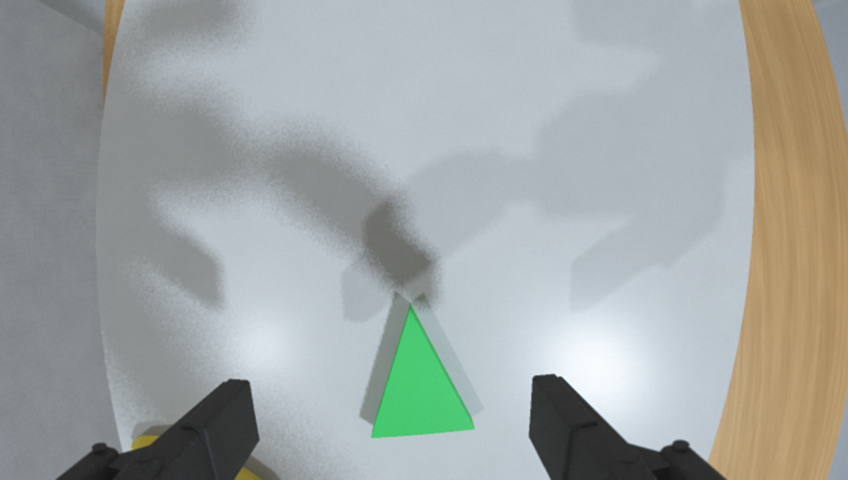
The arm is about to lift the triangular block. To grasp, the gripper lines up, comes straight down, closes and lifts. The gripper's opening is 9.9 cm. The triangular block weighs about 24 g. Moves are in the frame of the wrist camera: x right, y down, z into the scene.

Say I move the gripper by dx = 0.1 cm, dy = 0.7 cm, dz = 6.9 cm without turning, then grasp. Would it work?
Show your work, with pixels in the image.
Open fingertips: (307, 374) and (500, 369)
Their height above the table: 0.8 cm
Way in: clear.
The fingers overlap it by 0.6 cm from their tips.
Width at the pads: 3.7 cm
Once gripped, the pads press on it about 20° from head-on.
Weight: about 24 g
Center of mass: (418, 390), 0.9 cm horizontally from the middle of where it's gripped
The pads can hold that.
Answer: Yes.
